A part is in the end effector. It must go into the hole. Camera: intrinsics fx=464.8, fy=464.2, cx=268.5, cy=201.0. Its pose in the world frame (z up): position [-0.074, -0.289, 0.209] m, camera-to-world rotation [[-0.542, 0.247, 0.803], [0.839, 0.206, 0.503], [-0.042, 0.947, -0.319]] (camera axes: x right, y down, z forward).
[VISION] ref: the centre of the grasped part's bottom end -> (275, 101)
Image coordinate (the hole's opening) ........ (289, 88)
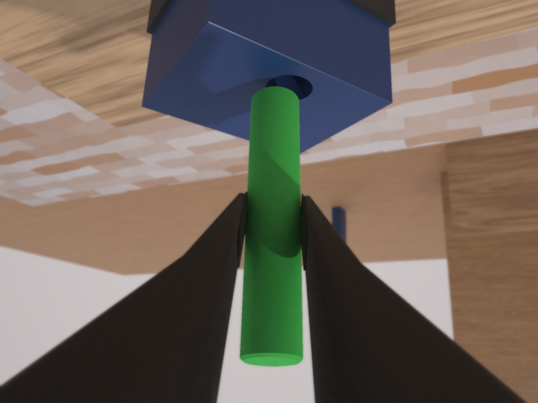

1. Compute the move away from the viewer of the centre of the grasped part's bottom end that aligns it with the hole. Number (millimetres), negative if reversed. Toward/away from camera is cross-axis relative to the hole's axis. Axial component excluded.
+0.9

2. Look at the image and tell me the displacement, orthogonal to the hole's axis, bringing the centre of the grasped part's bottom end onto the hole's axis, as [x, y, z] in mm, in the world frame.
[-2.2, 5.0, 0.0]

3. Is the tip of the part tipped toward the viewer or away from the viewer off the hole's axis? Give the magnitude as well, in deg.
away, 10 deg

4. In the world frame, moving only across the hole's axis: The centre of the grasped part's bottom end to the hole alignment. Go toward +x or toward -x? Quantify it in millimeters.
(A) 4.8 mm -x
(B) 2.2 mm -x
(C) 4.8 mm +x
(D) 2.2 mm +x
B

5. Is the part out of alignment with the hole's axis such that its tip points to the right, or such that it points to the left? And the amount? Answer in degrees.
left, 1 deg

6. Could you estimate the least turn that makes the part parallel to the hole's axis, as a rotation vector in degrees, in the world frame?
[-4, 9, 0]

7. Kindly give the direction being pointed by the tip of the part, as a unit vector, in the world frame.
[0.15, 0.07, -0.99]

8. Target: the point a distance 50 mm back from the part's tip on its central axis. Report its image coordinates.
(273, 213)

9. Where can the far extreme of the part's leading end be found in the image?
(275, 114)

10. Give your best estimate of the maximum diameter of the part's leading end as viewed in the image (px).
43 px

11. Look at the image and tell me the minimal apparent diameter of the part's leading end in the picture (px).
28 px

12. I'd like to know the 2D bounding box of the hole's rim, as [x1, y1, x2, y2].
[265, 74, 312, 101]

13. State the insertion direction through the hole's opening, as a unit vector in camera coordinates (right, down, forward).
[0.04, -0.95, 0.32]

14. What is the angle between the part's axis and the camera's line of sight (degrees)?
50 deg

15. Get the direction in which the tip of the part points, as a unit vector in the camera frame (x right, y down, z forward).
[0.02, -0.88, 0.47]

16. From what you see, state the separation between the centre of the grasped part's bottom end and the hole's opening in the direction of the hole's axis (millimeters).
6.4 mm

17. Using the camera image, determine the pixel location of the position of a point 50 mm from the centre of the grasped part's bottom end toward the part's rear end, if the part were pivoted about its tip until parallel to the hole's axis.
(270, 222)
